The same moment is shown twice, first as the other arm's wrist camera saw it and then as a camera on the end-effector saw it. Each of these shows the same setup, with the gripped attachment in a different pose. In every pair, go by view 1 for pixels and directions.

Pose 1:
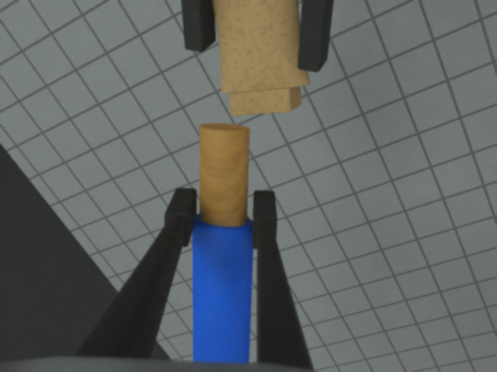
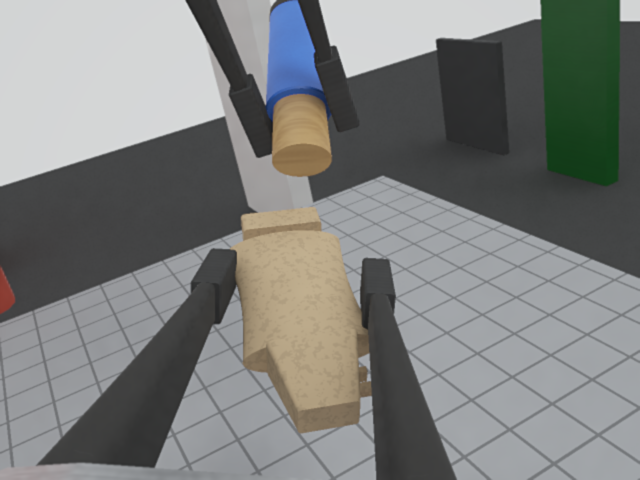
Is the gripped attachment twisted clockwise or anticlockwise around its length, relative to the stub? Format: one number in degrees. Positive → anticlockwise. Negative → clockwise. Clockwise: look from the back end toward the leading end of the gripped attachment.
-3
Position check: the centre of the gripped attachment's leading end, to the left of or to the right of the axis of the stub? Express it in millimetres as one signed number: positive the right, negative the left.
15
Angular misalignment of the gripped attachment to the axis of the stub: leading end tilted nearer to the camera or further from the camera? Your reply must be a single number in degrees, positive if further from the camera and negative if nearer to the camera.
-3
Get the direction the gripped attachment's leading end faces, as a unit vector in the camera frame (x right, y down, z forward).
[0.12, 0.95, 0.27]

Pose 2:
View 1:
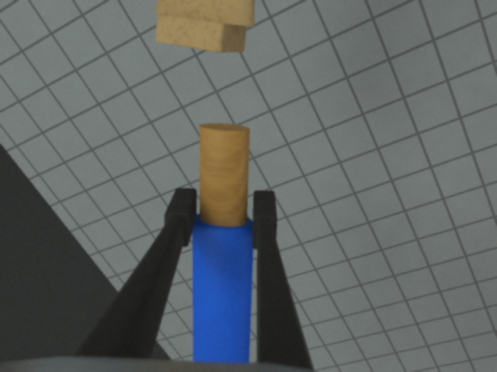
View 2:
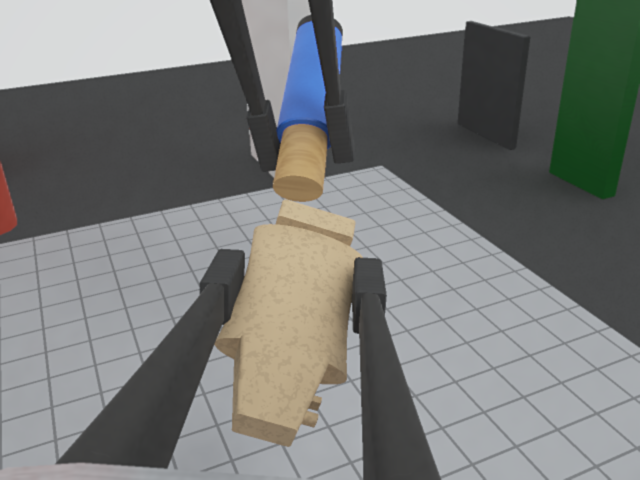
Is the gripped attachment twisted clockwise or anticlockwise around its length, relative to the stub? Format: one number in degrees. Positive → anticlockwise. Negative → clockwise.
-9
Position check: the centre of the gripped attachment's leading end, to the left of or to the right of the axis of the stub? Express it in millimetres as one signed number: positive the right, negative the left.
-8
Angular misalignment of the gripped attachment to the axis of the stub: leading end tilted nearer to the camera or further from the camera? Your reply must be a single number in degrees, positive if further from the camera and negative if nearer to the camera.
1
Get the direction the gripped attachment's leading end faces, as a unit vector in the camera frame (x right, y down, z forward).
[-0.12, 0.94, 0.33]

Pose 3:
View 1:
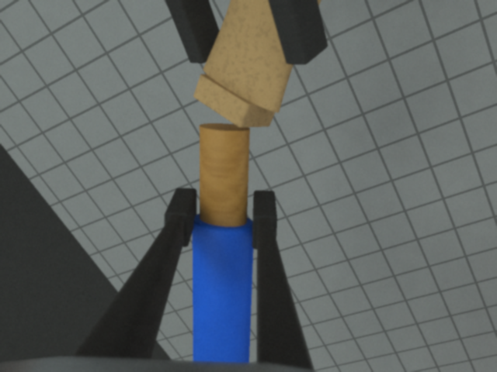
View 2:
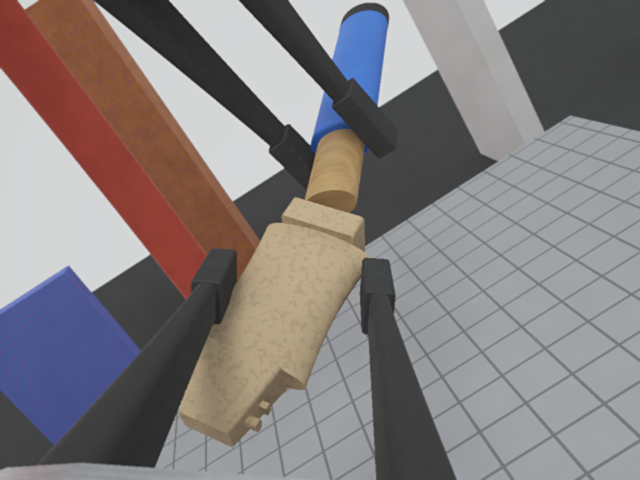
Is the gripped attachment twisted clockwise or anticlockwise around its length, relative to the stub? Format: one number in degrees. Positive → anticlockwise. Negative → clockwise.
-24
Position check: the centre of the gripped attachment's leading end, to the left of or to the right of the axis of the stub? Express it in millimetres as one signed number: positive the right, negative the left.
2
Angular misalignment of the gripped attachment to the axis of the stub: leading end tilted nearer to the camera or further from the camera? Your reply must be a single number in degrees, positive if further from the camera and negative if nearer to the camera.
7
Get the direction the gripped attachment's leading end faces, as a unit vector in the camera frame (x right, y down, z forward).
[-0.35, 0.85, 0.40]
